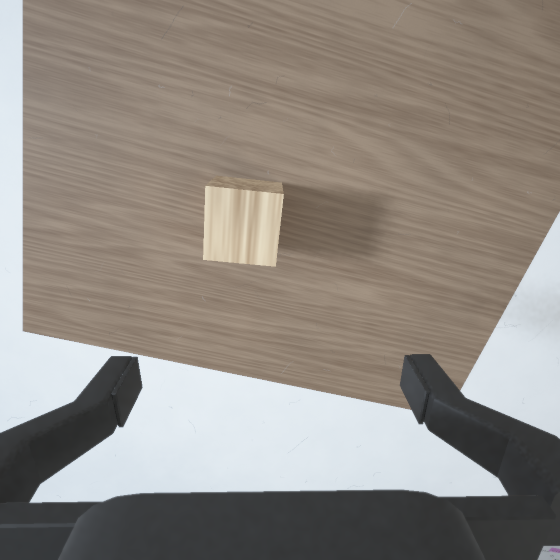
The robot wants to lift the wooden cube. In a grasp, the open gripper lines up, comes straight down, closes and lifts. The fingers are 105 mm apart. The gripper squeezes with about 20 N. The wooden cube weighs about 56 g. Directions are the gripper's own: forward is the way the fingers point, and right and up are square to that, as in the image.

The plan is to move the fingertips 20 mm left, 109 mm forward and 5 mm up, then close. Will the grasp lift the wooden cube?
No.

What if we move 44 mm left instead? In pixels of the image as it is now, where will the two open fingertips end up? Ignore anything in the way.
(28, 372) and (292, 370)

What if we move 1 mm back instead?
(140, 372) and (402, 371)

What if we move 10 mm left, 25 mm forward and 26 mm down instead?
(142, 384) and (357, 382)

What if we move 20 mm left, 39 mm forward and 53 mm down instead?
(139, 408) and (329, 407)

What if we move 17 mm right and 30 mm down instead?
(190, 428) and (431, 425)

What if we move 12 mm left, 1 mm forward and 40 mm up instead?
(92, 278) and (381, 277)

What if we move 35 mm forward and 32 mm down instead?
(170, 381) and (372, 379)
